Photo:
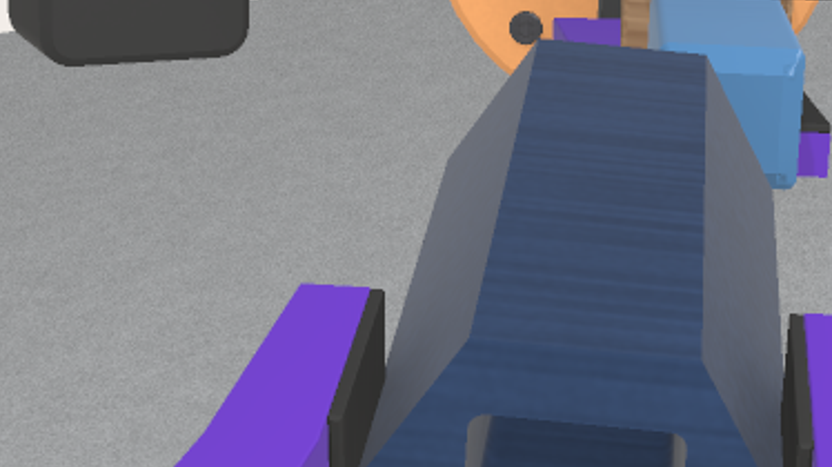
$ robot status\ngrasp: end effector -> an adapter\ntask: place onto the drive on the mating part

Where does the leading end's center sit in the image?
(610, 173)
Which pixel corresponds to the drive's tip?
(729, 122)
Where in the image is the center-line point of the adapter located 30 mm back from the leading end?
(586, 378)
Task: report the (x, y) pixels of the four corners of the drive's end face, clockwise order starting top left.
(672, 60), (794, 66), (786, 184), (665, 178)
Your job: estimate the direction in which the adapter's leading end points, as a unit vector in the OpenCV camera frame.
[0.03, -0.40, 0.92]
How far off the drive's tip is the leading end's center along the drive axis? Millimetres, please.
5 mm
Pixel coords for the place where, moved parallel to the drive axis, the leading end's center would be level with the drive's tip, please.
(611, 156)
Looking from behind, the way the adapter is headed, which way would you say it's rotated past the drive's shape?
Clockwise.
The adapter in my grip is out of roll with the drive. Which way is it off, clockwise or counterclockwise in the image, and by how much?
Clockwise, by 2°.
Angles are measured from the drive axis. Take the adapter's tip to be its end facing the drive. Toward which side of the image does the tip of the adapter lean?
Right
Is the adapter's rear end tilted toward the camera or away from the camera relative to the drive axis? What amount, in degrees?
away, 11°
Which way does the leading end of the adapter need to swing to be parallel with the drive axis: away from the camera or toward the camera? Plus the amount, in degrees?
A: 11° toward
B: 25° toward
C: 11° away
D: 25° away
C
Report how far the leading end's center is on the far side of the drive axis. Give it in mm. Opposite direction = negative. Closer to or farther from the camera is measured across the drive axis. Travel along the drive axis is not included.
2
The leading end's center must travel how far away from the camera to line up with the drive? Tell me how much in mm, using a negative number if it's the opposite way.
-2
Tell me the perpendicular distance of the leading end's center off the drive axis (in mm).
11 mm
